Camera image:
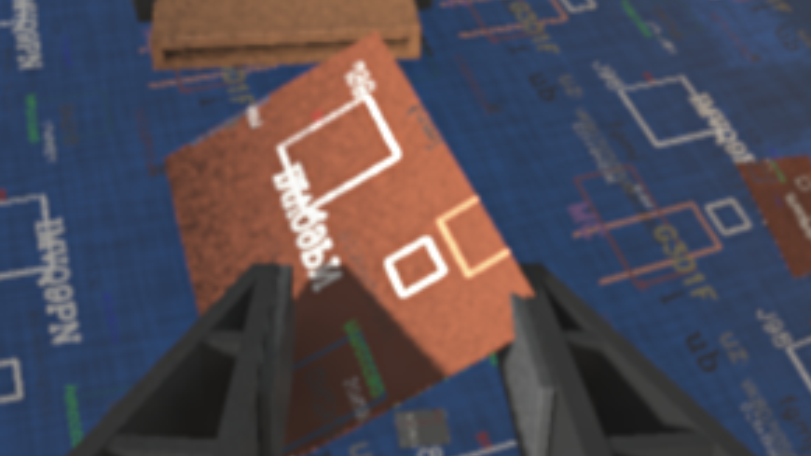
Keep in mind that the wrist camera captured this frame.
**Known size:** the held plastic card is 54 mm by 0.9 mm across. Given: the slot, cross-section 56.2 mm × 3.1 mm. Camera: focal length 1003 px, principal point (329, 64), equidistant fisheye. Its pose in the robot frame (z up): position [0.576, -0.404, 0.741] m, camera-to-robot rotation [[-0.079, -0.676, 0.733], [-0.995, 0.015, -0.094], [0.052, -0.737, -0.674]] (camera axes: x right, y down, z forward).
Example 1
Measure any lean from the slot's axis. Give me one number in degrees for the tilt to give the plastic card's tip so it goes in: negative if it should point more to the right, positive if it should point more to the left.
-11.7°

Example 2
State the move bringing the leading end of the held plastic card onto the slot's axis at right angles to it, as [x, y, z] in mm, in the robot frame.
[0.2, -4.0, 1.9]

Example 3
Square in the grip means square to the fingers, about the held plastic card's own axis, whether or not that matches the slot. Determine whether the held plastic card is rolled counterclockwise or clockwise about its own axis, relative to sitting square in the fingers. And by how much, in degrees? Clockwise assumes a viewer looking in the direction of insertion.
26.7 degrees counterclockwise

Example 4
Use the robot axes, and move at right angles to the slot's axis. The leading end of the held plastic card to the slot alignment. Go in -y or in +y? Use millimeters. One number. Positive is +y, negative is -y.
-4.0

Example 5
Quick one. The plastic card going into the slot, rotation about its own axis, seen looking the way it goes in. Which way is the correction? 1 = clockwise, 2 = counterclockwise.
1

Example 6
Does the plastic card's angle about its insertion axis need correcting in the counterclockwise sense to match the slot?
No.

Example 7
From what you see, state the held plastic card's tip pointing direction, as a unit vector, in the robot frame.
[0.97, 0.18, -0.17]

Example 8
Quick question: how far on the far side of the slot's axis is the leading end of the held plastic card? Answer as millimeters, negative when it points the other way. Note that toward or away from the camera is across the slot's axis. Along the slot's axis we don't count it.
1.7

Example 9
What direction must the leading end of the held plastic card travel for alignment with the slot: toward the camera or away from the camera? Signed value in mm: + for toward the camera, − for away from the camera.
1.7
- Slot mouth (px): (286, 49)
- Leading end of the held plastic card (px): (269, 96)
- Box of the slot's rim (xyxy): [162, 38, 409, 60]
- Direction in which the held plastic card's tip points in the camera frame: [-0.26, -0.52, 0.81]
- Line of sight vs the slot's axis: 32.6 degrees
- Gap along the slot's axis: 15.8 mm
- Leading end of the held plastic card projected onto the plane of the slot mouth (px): (268, 56)
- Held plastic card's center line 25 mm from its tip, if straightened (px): (270, 170)
